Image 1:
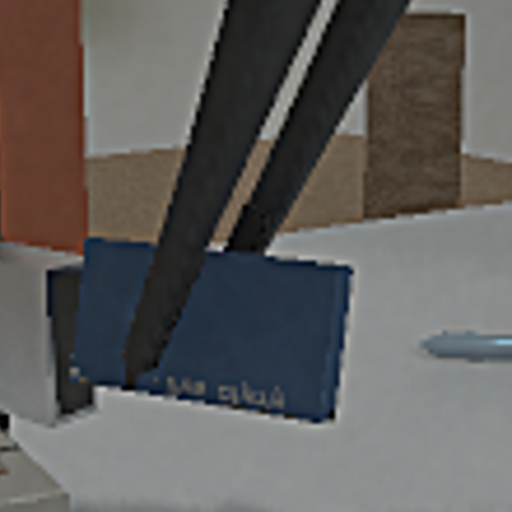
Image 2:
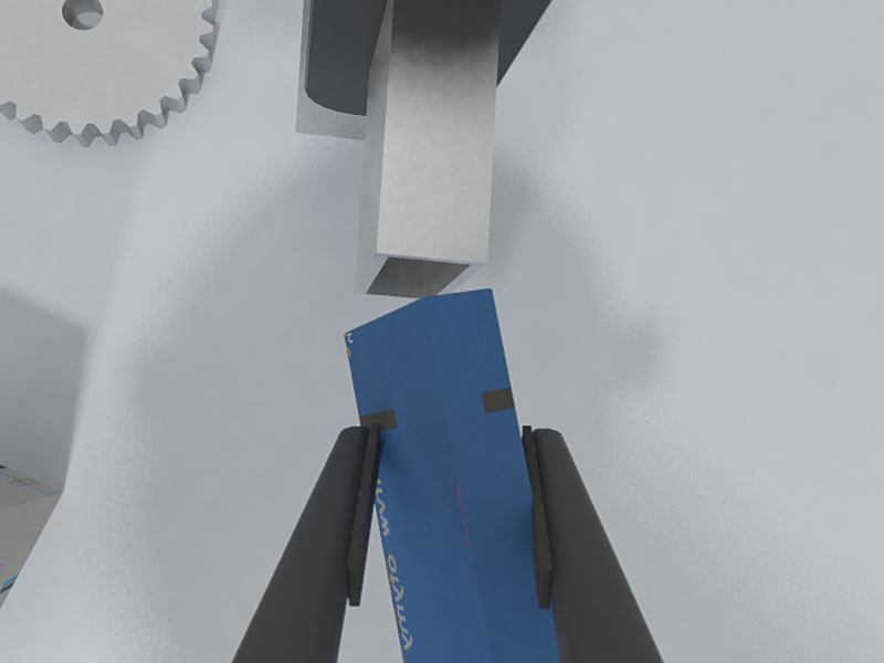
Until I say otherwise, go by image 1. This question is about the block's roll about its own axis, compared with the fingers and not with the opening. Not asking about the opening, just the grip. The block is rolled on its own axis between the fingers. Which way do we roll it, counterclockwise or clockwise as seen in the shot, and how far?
Counterclockwise, 26°

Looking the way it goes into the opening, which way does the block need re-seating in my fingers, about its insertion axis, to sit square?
Counterclockwise

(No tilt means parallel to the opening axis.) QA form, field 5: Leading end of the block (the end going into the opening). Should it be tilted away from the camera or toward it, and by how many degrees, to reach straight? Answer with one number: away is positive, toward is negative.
13°

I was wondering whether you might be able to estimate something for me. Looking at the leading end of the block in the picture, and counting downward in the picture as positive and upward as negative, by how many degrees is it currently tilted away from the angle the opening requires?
+5°

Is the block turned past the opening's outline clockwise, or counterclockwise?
clockwise

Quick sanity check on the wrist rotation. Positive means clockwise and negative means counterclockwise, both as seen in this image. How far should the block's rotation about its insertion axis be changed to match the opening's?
-15°

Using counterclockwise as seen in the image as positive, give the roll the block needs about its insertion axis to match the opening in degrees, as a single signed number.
15

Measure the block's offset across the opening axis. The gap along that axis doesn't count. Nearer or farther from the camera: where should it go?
farther

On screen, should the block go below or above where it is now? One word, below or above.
below
